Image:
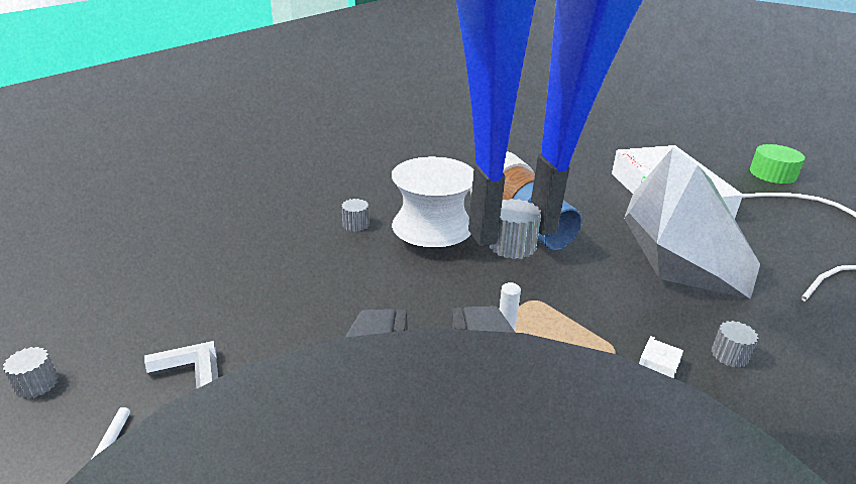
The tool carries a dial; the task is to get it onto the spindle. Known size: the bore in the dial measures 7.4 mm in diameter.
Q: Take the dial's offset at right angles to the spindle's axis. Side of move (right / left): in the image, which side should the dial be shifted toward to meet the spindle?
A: Right
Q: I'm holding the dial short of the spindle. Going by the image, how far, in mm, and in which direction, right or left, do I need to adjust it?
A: 1.4 mm, right
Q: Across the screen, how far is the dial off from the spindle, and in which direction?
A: 1.4 mm to the left
